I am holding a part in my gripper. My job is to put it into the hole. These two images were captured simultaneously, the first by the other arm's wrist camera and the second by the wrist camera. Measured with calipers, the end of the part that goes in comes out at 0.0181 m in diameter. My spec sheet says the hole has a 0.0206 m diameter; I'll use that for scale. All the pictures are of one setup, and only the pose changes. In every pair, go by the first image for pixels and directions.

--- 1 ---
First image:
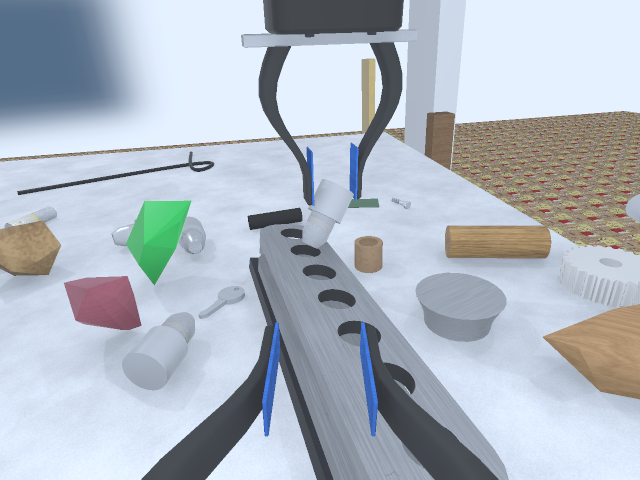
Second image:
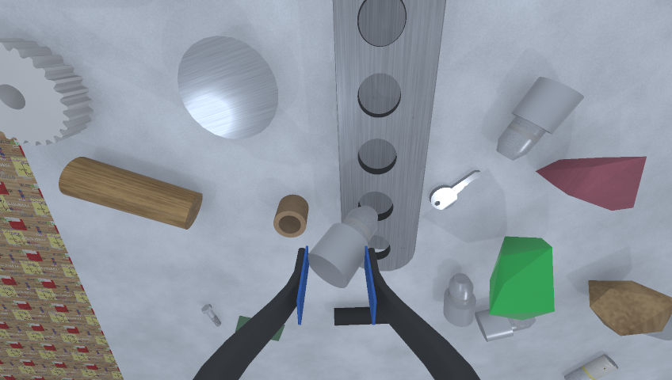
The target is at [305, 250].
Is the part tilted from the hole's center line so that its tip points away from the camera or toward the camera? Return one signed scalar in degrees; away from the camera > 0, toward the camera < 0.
-22
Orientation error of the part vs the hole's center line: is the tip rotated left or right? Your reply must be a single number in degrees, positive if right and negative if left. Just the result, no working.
-20
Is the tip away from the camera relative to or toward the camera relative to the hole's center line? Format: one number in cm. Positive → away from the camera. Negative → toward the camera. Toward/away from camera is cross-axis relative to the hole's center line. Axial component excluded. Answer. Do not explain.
0.3
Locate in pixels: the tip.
[309, 245]

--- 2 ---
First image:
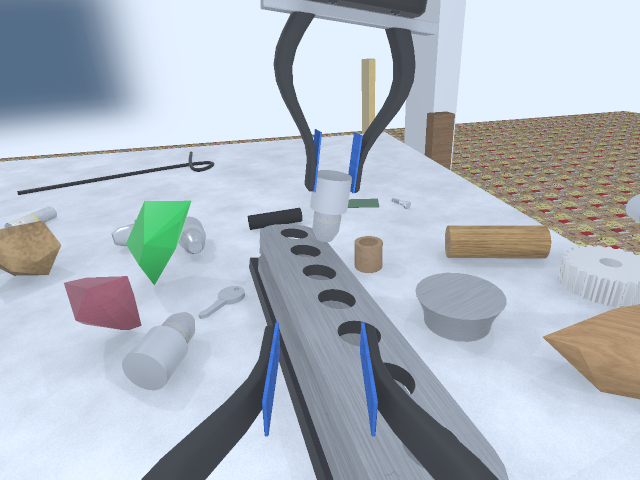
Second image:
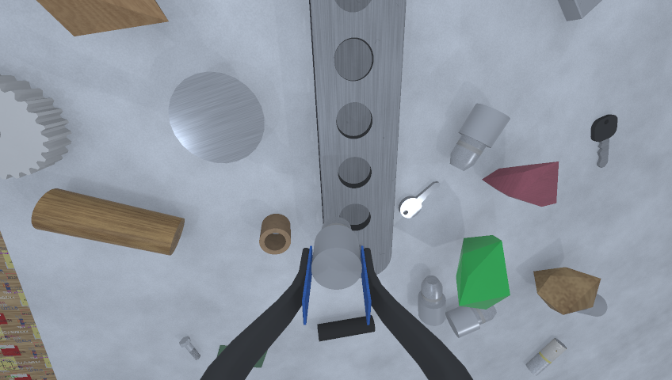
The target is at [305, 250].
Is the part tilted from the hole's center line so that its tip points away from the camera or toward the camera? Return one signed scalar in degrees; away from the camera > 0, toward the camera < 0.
3
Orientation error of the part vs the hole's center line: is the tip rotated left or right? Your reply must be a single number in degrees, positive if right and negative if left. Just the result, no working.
-1
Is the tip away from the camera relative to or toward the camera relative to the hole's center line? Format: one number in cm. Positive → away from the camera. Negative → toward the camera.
0.4
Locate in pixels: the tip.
[324, 238]

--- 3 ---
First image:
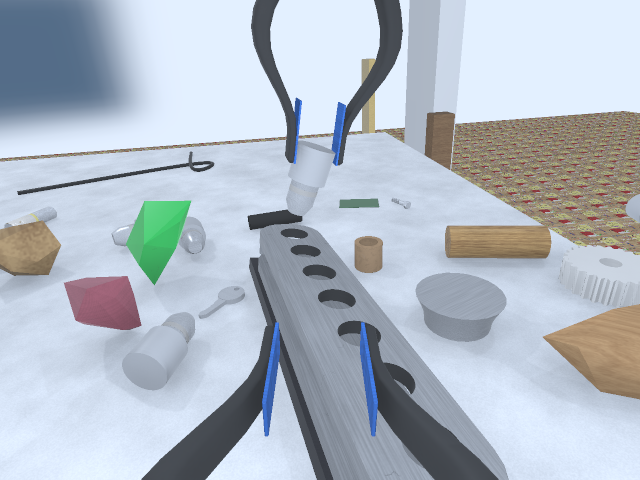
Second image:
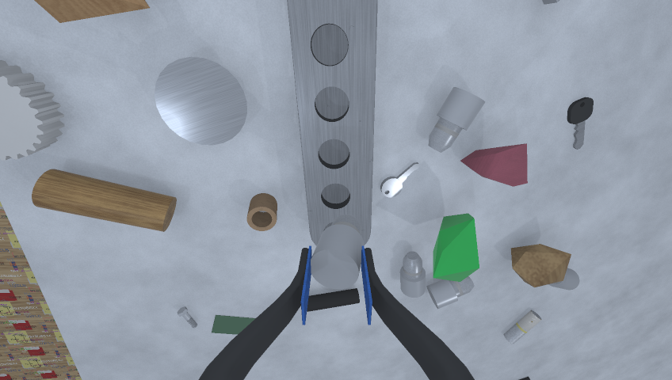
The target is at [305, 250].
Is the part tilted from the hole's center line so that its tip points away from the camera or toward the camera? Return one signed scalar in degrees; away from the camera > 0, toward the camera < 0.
-1
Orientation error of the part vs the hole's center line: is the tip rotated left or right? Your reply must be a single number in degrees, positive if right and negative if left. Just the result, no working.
-12
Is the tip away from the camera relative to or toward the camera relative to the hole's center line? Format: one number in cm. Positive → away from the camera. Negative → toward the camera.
0.1
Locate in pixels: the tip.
[296, 212]

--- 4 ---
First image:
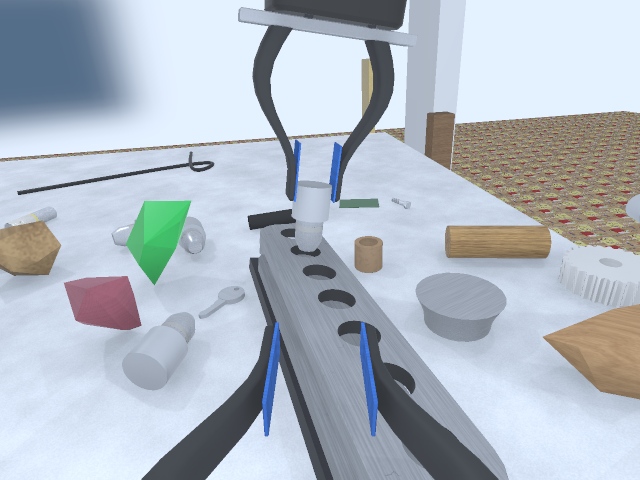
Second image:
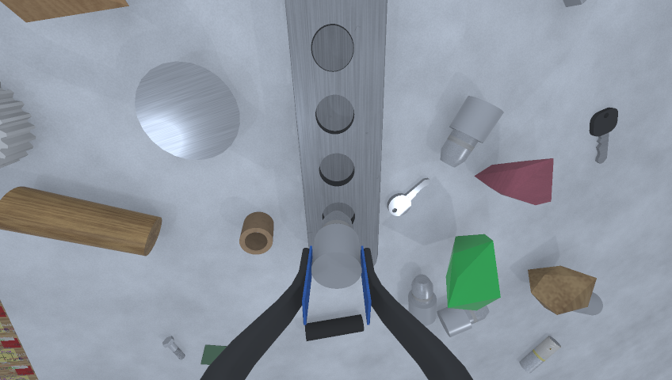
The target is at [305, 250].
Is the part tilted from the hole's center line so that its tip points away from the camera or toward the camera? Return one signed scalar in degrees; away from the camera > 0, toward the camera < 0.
-4
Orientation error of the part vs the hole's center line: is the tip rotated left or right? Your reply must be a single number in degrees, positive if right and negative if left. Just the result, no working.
1
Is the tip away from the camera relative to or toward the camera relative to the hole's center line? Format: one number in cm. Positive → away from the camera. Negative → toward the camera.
0.0
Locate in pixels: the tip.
[307, 248]
